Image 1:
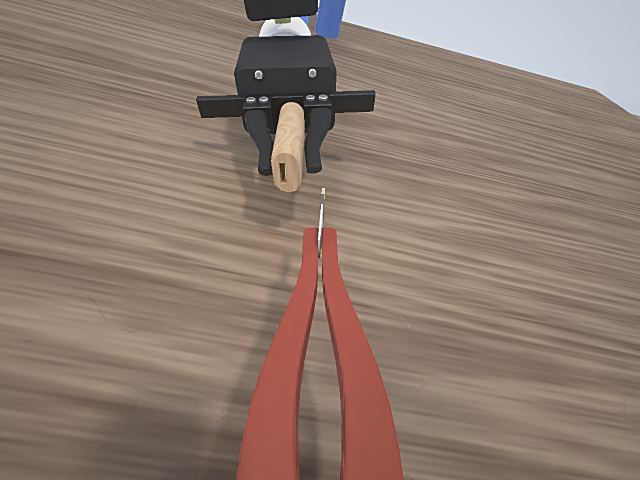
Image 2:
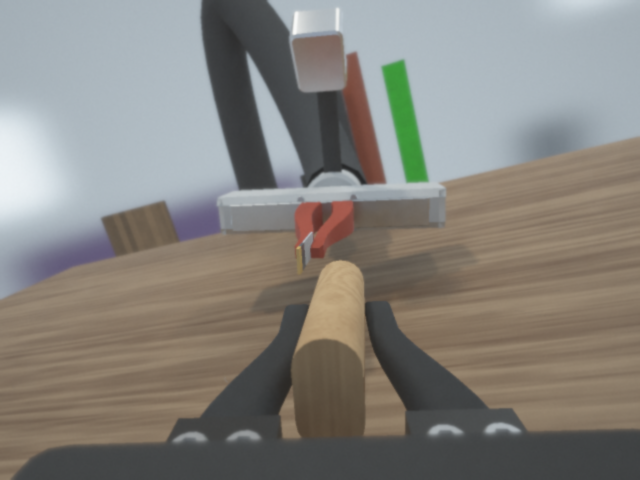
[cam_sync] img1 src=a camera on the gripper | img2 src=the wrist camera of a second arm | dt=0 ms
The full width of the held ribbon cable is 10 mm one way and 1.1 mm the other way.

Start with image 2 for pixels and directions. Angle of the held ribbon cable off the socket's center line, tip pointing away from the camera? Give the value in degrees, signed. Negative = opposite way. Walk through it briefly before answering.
Tip at [298, 261]
20 mm back along its center line: [308, 248]
If it were straight, that would be at [305, 248]
The difference has a component of 0.8 px closer to the camera
At about 2.24 px/mm, that's 0.8 / 2.24 = 0.4 mm
Its tail end leans asin(0.4 / 20) = 1° that way, so its tip points farther from the camera
Answer: 1
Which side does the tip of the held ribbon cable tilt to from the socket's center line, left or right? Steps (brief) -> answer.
Tip at [298, 261]
20 mm back along its center line: [308, 248]
If it were straight, that would be at [305, 248]
The difference has a component of 2.7 px right
At about 2.34 px/mm, that's 2.7 / 2.34 = 1.2 mm
Its tail end leans asin(1.2 / 20) = 3° that way, so its tip points left
Answer: Left
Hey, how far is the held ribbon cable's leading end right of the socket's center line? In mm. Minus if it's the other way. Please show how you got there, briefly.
Tip at [298, 261], socket at [348, 297]
Gap along the axis ≈ 24.2 mm
Pushed straight in, it lands at [286, 284]
Its miss has a component of 63.0 px left
Scale that way ≈ 3.14 px/mm
Offset = 63.0 / 3.14 = 20.1 mm
Answer: -20.1
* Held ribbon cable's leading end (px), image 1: [323, 197]
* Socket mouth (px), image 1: [282, 173]
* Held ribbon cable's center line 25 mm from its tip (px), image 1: [319, 240]
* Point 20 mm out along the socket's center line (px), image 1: [279, 199]
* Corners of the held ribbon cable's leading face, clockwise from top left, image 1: [322, 187], [324, 188], [324, 206], [322, 206]
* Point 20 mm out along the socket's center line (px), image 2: [350, 276]
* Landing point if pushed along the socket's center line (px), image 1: [323, 165]
